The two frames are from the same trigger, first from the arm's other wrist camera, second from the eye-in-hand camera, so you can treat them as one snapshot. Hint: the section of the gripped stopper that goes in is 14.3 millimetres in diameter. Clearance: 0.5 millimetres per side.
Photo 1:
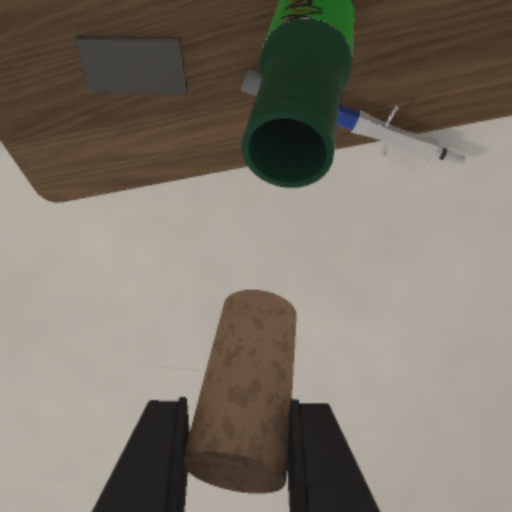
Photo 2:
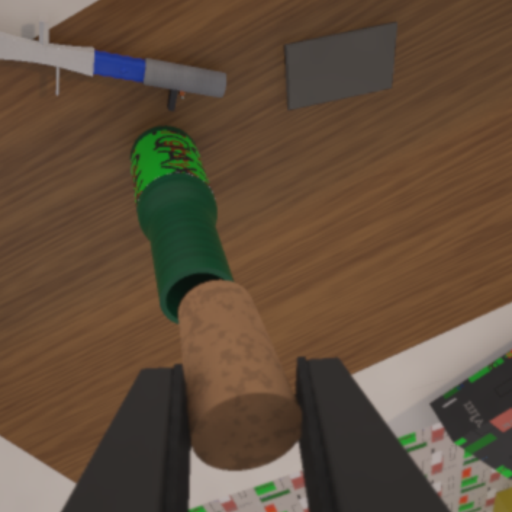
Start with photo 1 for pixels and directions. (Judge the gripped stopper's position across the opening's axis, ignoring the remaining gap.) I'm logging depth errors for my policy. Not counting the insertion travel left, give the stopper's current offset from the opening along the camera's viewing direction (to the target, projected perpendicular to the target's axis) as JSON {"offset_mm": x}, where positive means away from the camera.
{"offset_mm": 18.2}
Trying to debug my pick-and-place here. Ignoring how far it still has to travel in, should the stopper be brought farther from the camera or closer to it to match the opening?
Closer
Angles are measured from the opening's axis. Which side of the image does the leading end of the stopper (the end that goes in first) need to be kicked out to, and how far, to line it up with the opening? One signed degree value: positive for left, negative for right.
-2°
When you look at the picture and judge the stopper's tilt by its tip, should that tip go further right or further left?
The tip should go further right.
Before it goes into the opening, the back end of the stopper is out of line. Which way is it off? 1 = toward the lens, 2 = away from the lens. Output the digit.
2
